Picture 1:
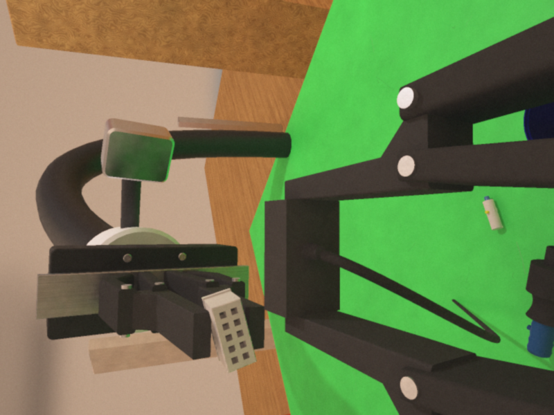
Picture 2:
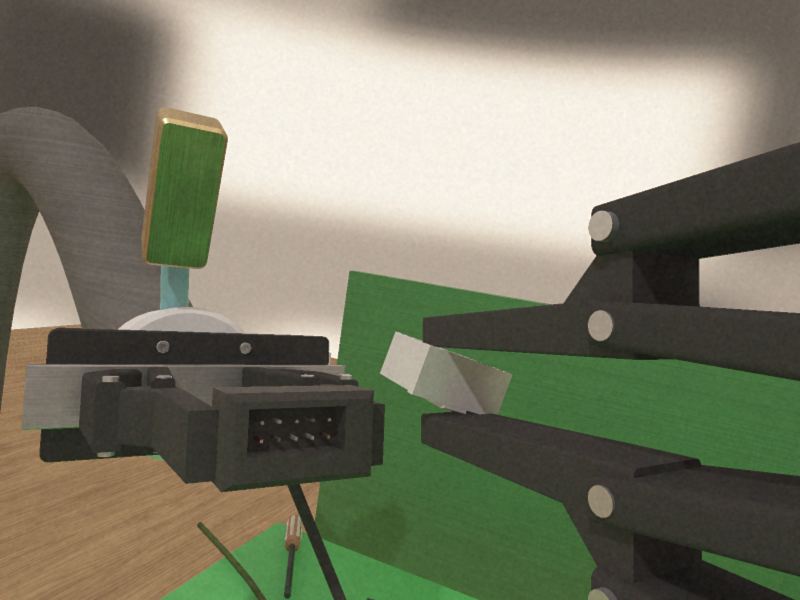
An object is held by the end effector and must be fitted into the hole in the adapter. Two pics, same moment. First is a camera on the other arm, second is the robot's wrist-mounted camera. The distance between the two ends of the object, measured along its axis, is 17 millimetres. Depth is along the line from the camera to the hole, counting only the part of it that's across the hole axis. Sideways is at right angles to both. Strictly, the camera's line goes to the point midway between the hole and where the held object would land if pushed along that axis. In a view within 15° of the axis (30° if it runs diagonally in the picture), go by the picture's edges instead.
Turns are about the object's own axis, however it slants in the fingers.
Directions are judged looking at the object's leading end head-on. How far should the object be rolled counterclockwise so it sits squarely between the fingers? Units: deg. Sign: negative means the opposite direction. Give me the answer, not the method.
-16
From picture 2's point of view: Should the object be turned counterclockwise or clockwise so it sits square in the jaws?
Counterclockwise
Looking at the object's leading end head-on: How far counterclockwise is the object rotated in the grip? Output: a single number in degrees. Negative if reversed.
+16
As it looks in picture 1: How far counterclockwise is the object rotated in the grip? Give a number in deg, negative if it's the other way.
+16
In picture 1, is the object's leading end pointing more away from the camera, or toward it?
Toward
